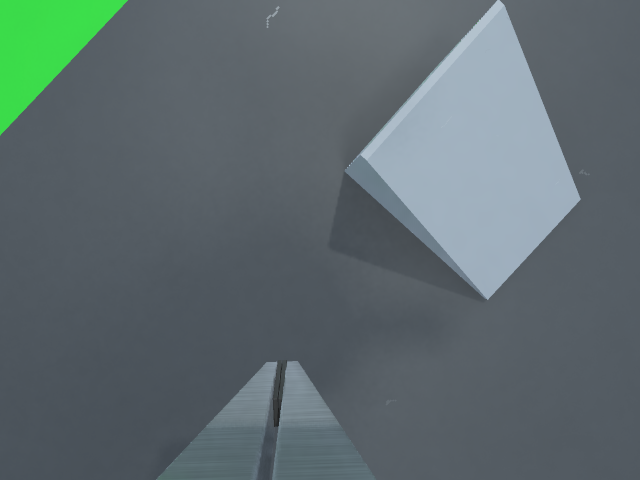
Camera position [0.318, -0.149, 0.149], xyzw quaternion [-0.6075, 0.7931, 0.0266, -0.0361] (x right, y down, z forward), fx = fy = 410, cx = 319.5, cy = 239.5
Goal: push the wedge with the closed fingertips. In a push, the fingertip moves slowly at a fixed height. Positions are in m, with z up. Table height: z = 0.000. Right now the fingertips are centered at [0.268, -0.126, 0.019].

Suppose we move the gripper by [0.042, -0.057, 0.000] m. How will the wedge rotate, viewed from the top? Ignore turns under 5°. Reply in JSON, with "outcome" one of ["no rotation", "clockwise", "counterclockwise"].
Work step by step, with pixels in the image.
The push goes from [283, 372] to [422, 201].
In the image, it goes mostly up.
The center of mass is at [456, 161].
The push's line passes through the center of mass.
Pushing up, through the center of mass, slides it with almost no turn.
Answer: {"outcome": "no rotation"}
